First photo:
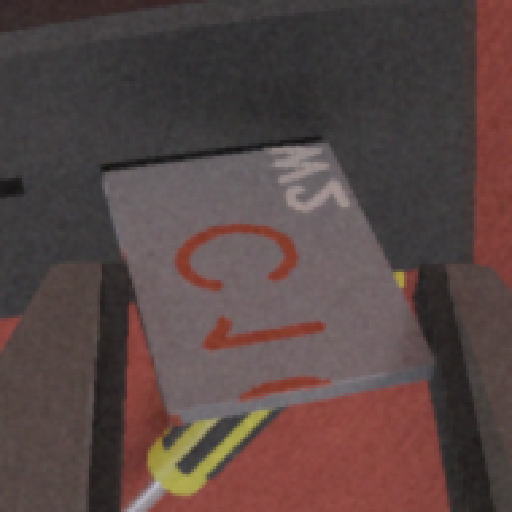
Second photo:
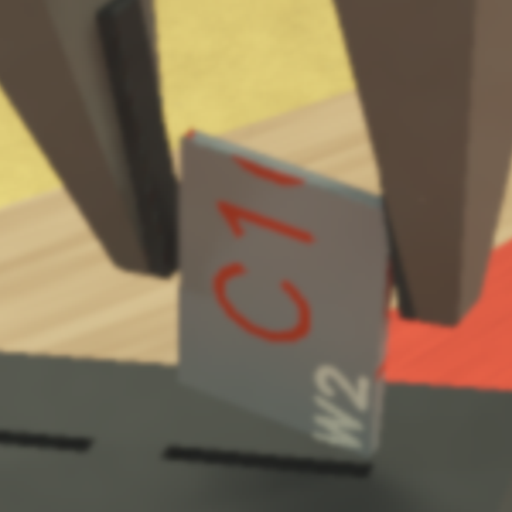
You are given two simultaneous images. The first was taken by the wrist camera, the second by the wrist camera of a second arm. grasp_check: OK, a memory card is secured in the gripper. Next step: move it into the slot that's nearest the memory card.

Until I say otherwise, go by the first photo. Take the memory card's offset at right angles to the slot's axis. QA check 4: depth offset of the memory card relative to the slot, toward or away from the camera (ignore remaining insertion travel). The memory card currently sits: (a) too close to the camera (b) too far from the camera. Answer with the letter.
a
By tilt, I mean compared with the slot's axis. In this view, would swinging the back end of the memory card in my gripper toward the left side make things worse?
No
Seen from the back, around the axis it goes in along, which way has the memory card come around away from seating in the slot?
Clockwise
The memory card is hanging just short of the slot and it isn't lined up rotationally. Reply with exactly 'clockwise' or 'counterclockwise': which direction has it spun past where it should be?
clockwise
